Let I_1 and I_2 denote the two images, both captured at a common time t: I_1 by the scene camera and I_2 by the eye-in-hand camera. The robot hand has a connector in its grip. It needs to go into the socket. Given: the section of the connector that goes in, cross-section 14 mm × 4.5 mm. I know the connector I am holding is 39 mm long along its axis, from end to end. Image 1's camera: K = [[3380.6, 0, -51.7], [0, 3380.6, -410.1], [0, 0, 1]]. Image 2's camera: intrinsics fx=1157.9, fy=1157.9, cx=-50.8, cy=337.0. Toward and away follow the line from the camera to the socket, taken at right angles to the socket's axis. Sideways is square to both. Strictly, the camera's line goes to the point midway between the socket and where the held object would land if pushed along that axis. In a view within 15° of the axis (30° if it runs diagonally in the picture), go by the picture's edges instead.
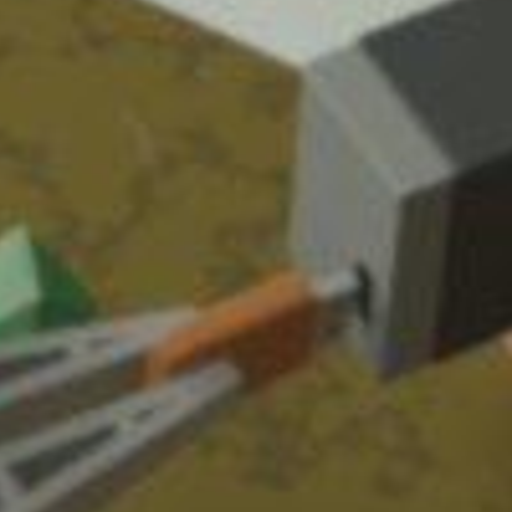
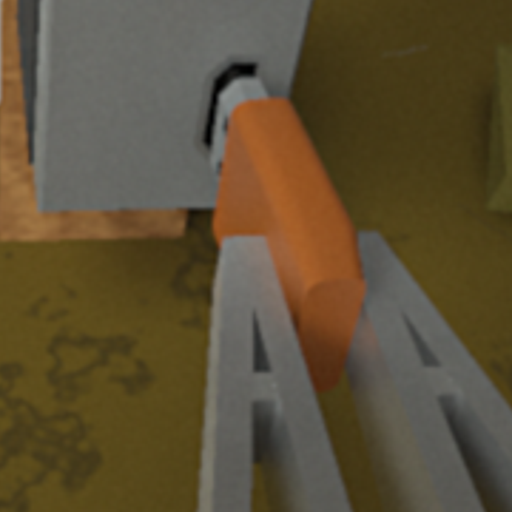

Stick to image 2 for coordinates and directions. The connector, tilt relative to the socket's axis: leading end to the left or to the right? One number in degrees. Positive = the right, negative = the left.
-5
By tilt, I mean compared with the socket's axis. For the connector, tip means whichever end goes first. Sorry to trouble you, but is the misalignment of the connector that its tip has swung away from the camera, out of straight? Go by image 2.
Yes
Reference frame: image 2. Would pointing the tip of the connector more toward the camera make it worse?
No
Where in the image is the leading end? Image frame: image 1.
(346,300)
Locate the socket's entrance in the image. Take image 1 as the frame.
(362,293)
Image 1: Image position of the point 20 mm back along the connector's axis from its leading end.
(248,343)
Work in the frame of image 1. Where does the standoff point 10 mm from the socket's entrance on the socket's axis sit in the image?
(312,315)
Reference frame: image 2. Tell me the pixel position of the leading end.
(232,126)
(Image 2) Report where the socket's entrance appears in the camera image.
(227,110)
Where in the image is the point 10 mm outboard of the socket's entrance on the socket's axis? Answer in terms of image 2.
(241,161)
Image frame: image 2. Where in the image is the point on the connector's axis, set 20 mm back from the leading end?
(274,225)
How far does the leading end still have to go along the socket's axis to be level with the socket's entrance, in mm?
3.2 mm
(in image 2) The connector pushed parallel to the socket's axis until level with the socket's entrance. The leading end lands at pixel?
(227,110)
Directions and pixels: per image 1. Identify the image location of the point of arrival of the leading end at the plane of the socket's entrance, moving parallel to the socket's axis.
(362,293)
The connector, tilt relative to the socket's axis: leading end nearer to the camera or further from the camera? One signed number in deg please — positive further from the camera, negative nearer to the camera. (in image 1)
6
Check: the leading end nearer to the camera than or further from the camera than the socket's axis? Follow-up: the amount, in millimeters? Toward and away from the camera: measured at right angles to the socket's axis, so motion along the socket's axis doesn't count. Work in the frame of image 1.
0.0 mm
